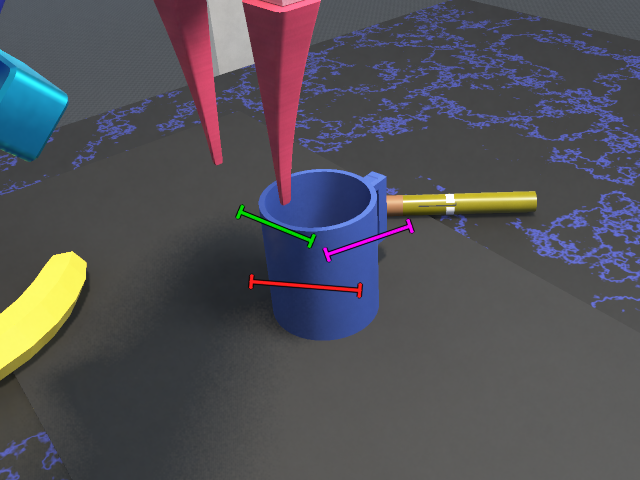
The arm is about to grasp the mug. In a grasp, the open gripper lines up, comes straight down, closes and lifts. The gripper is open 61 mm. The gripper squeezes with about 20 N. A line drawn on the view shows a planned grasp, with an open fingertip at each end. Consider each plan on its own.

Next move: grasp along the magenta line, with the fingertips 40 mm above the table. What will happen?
It's held firmly, and lifts cleanly.

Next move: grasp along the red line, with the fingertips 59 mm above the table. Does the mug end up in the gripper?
No
